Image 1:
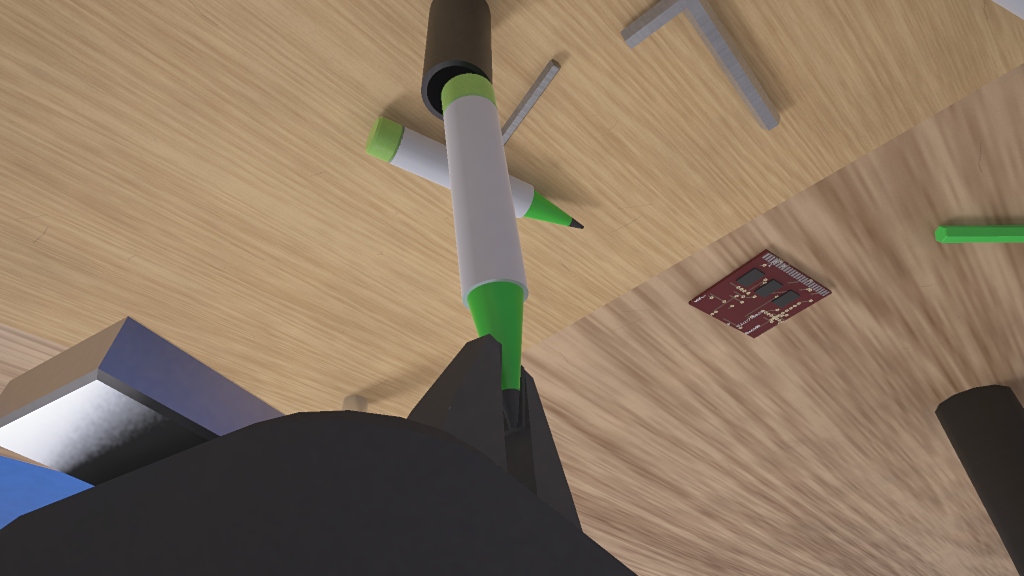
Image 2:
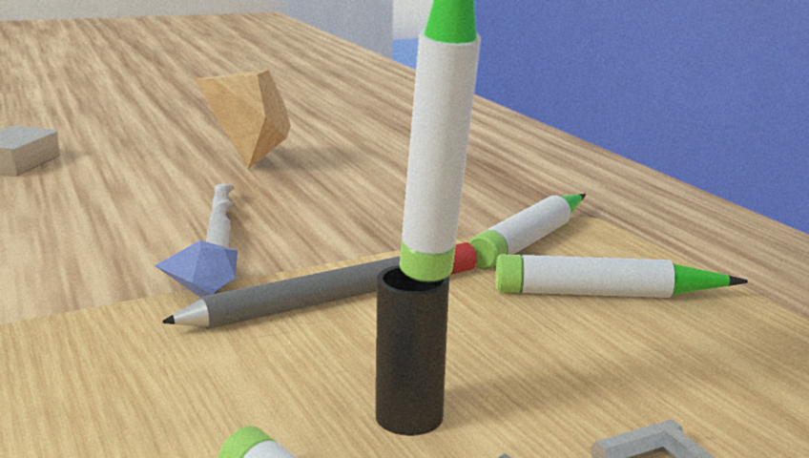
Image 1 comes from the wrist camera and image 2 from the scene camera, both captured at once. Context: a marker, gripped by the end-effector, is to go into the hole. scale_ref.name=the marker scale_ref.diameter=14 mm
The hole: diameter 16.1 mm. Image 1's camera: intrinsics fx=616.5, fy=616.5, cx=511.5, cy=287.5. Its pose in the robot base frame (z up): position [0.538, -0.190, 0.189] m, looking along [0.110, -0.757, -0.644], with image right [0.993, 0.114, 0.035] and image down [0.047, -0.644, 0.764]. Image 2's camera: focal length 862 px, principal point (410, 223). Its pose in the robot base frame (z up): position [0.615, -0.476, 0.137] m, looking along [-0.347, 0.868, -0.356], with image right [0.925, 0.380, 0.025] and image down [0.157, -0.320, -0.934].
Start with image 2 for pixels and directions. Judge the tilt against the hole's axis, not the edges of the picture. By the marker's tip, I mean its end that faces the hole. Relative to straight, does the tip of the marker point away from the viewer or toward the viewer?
away
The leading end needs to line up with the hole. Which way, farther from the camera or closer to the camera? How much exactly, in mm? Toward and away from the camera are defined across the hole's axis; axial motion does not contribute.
closer, 1 mm
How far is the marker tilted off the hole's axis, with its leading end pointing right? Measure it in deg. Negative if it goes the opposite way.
-3
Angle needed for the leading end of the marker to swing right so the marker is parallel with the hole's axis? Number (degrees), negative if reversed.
3
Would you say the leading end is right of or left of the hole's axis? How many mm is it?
right, 3 mm
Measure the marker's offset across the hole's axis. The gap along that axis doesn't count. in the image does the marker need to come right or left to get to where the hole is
left
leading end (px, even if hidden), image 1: (467, 93)
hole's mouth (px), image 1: (457, 93)
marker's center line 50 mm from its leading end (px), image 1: (488, 245)
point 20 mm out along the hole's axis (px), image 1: (455, 138)
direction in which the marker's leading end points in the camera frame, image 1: [-0.13, -0.84, 0.53]
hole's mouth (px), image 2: (413, 278)
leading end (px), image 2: (425, 269)
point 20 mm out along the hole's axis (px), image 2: (415, 207)
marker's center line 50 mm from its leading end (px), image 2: (444, 90)
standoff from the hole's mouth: 3 mm
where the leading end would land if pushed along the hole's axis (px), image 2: (425, 277)
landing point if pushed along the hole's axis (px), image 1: (467, 87)
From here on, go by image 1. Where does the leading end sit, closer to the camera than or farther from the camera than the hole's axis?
closer
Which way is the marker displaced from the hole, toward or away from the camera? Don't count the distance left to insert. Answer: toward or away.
toward
